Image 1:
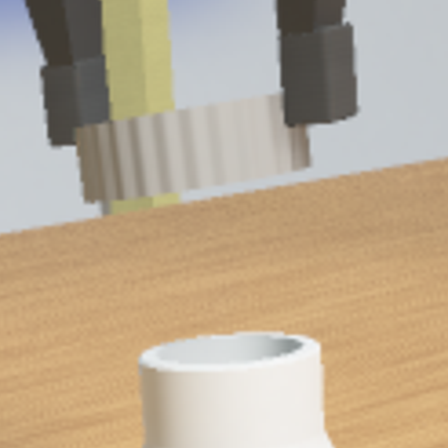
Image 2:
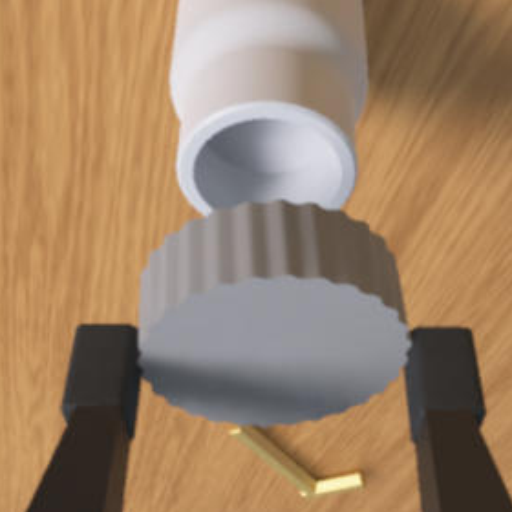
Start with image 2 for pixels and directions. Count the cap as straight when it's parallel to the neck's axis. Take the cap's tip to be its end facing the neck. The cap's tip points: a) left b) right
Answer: a
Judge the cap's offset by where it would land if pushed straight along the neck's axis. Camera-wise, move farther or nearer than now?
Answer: Farther
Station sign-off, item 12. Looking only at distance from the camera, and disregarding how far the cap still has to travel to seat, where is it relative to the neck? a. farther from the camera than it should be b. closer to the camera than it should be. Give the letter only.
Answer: b
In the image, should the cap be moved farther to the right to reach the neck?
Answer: No
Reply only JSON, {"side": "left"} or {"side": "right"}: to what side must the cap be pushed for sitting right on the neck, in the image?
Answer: {"side": "left"}
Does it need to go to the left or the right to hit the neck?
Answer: left
